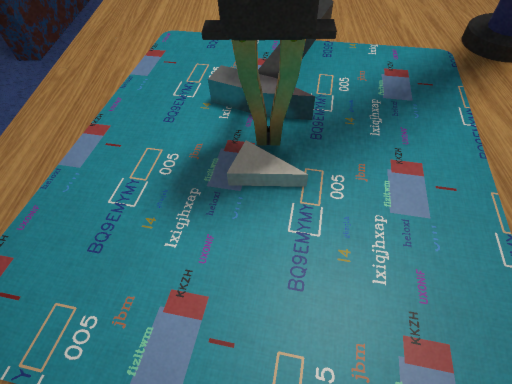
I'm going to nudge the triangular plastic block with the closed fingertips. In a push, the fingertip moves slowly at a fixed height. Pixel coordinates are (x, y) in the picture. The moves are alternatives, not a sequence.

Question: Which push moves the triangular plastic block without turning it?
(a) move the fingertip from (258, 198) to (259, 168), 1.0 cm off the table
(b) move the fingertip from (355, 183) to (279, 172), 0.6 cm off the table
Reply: (a)

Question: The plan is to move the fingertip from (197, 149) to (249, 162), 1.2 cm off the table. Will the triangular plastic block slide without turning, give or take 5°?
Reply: Yes

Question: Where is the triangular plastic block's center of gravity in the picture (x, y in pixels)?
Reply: (259, 168)
